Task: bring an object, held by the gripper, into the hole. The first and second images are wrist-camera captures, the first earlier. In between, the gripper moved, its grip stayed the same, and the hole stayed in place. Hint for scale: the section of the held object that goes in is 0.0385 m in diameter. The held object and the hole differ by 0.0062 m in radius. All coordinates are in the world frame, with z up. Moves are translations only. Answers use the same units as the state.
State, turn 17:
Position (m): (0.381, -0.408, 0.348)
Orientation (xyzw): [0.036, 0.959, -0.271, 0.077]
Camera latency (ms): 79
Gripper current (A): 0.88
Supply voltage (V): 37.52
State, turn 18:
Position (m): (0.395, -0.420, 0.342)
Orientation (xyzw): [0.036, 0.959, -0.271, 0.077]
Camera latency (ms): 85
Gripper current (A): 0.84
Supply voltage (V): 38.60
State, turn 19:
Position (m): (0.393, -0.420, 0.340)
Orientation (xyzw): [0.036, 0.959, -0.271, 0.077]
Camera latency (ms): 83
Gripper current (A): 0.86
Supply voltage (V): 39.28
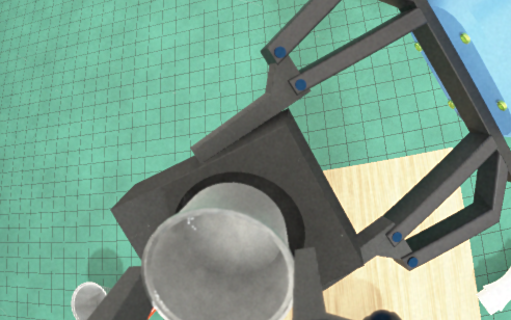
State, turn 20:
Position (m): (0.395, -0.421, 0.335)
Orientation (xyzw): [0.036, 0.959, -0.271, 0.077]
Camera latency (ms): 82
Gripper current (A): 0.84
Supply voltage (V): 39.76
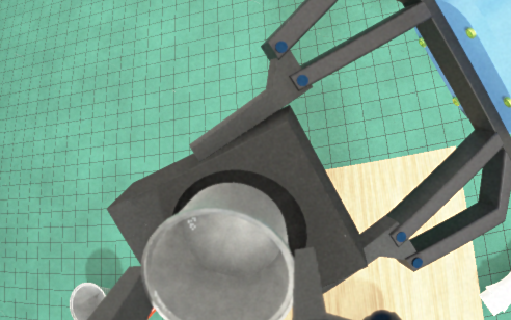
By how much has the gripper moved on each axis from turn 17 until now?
(0.014, -0.013, -0.013)
